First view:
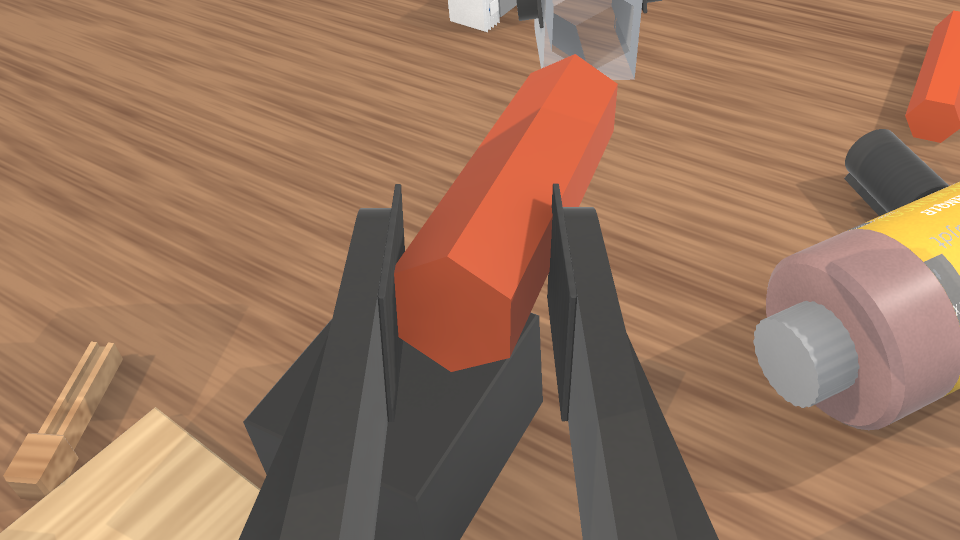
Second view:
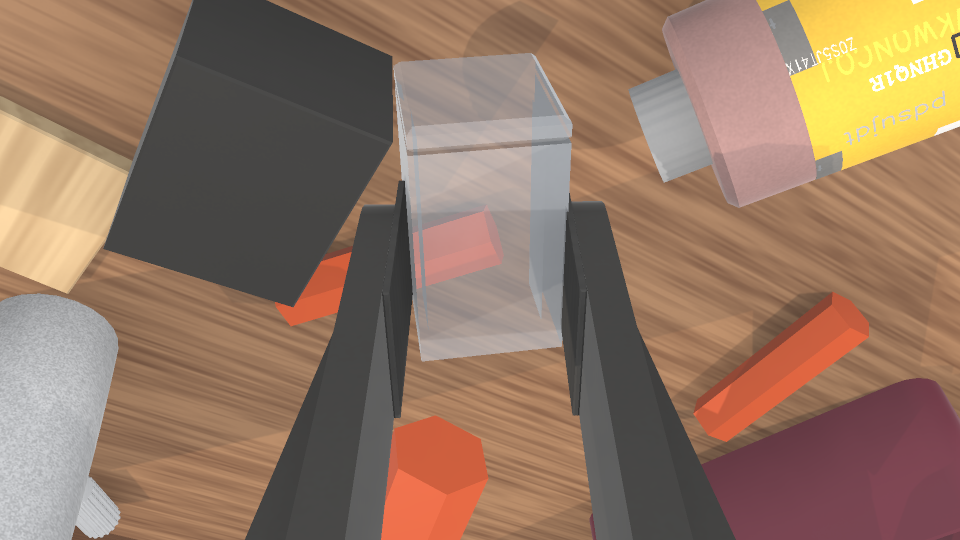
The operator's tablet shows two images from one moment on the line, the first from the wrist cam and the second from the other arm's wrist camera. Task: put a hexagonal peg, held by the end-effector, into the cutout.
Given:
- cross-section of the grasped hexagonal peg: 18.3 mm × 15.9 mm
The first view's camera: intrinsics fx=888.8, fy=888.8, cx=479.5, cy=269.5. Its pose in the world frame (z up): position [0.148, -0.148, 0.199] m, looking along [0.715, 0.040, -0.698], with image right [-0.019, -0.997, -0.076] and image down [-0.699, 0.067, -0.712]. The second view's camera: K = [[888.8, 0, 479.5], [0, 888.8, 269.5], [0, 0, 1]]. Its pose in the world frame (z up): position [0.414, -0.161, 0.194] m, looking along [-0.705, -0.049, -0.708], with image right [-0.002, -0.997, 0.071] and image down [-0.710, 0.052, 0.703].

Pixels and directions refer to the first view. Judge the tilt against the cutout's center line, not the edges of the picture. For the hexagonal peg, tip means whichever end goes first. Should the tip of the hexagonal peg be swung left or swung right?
It should be swung left.
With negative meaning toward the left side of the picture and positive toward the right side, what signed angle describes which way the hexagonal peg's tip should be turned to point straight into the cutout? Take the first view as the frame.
-18°
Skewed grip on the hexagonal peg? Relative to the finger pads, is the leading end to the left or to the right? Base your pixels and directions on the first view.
right
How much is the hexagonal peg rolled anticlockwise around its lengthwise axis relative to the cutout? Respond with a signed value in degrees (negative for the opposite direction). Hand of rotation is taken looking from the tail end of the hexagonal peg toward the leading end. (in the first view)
0
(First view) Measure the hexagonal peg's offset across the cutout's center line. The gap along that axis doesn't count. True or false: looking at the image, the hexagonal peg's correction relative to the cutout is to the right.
True
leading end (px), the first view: (572, 102)
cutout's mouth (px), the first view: (592, 29)
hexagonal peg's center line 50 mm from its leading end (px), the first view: (487, 250)
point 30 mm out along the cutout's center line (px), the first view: (610, 84)
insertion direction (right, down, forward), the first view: [0.00, -0.56, 0.83]
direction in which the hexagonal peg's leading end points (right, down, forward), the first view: [0.31, -0.55, 0.77]
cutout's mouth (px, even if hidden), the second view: (480, 306)
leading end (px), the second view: (441, 453)
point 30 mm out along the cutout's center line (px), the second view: (483, 448)
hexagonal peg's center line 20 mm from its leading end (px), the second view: (410, 528)
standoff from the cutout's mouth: 32 mm
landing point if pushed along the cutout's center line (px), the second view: (432, 301)
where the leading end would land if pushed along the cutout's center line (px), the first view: (558, 40)
